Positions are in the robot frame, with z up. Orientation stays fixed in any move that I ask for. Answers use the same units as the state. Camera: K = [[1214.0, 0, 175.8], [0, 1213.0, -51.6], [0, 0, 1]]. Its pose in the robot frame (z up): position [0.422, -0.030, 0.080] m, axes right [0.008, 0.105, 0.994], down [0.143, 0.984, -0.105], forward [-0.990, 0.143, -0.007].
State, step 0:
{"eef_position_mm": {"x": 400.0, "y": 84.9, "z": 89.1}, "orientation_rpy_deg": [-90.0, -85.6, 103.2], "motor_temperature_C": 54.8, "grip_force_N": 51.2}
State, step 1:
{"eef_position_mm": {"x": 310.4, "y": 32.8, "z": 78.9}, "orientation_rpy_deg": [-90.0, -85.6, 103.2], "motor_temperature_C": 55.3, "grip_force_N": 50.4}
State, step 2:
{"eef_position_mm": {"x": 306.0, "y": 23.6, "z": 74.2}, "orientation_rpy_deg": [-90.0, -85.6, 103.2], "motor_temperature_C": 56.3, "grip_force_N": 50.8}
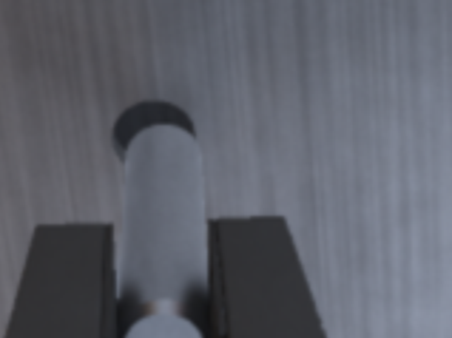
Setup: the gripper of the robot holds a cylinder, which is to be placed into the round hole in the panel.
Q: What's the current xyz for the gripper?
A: {"x": 306.0, "y": 23.6, "z": 74.2}
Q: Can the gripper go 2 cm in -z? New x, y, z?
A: {"x": 306.0, "y": 23.6, "z": 54.2}
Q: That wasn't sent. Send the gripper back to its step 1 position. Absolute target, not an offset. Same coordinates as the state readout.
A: {"x": 310.4, "y": 32.8, "z": 78.9}
